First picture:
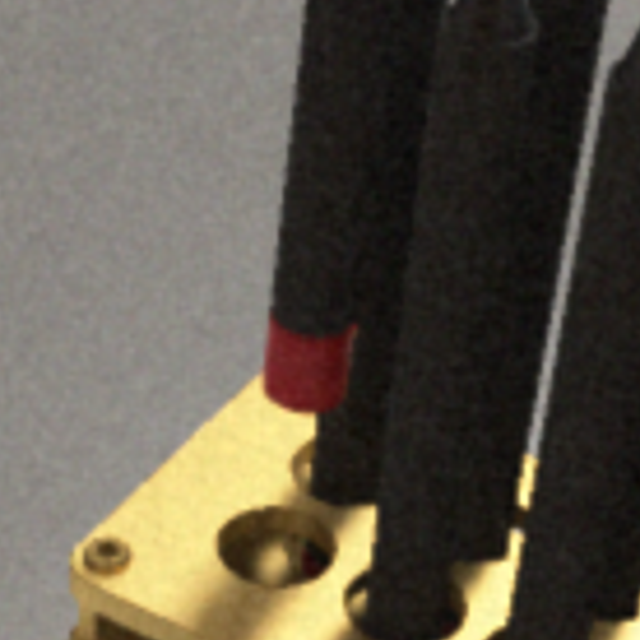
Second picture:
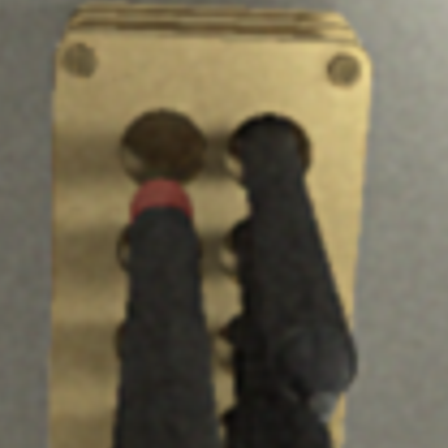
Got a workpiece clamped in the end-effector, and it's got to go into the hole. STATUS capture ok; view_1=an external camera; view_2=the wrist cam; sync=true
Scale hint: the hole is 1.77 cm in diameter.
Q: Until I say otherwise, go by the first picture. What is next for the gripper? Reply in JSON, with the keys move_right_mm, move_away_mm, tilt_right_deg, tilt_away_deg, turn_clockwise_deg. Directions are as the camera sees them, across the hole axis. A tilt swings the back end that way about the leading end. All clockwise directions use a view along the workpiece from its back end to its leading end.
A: {"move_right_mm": -1.6, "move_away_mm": 0.7, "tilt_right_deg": -2, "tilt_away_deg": -1, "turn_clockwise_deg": 0}
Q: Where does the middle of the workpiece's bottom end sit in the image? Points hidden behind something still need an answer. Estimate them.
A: (302, 393)
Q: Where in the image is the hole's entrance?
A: (276, 546)
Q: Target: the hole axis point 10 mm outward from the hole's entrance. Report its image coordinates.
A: (281, 493)
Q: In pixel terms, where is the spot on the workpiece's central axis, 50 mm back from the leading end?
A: (345, 62)
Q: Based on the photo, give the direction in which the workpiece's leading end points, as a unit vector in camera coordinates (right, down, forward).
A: [-0.08, 0.77, 0.64]
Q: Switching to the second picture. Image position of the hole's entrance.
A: (163, 151)
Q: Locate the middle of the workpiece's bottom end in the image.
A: (161, 207)
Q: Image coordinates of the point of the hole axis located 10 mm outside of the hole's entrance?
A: (162, 166)
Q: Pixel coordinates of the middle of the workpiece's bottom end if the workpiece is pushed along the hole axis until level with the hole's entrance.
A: (163, 159)
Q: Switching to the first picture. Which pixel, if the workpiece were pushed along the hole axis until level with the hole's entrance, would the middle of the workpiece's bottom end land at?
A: (287, 550)
